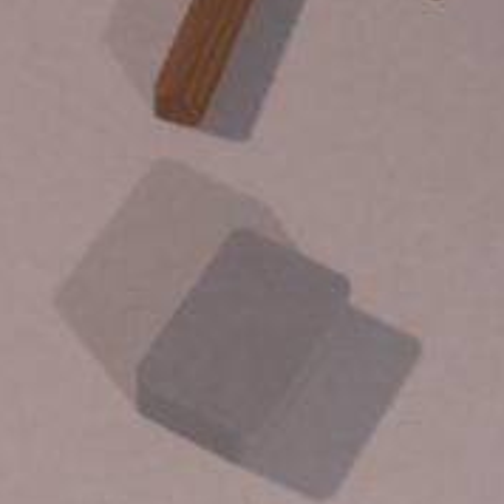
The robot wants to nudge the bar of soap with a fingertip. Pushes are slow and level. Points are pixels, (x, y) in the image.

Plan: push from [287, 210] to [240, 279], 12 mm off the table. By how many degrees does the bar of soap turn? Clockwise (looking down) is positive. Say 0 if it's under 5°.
-10

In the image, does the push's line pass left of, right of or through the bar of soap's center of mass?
Left of it

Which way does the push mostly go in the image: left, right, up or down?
down
